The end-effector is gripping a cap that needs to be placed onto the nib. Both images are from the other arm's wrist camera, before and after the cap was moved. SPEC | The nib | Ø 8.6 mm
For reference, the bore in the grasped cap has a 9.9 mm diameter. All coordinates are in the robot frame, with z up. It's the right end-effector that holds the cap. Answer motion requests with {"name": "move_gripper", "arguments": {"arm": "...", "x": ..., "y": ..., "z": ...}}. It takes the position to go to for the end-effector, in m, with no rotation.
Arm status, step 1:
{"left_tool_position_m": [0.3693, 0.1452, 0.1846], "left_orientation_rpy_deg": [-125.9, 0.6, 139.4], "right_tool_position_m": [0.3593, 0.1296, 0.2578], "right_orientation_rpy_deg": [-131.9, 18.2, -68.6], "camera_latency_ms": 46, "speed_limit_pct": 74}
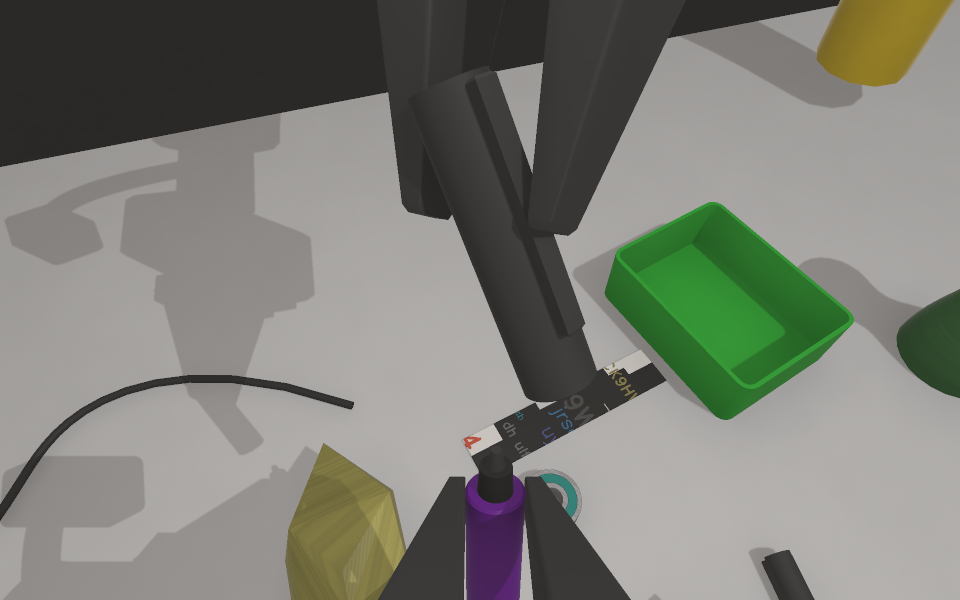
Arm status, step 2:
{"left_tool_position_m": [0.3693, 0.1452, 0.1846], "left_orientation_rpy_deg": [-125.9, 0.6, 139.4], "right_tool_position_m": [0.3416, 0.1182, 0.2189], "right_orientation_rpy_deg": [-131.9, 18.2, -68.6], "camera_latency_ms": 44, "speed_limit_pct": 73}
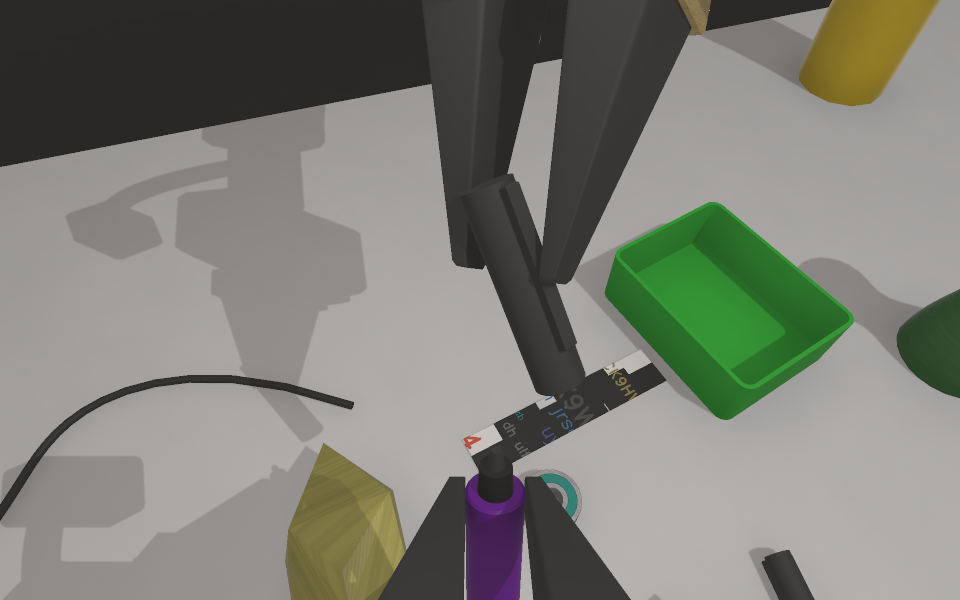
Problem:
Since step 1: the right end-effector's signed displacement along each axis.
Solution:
[-0.0177, -0.0114, -0.0389]
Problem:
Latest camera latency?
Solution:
44 ms
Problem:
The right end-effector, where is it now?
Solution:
[0.3416, 0.1182, 0.2189]
